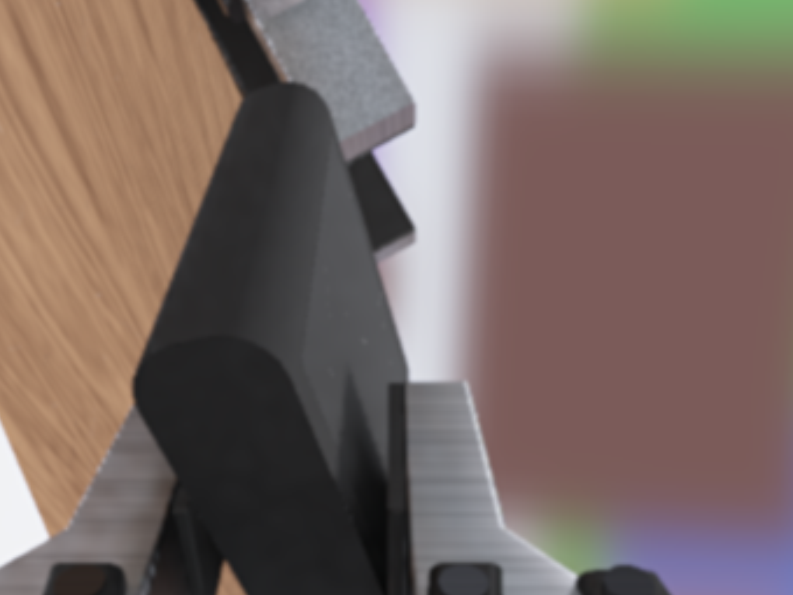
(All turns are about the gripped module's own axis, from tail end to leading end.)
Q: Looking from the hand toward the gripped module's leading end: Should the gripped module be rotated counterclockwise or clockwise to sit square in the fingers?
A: clockwise
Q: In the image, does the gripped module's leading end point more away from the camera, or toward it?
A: away
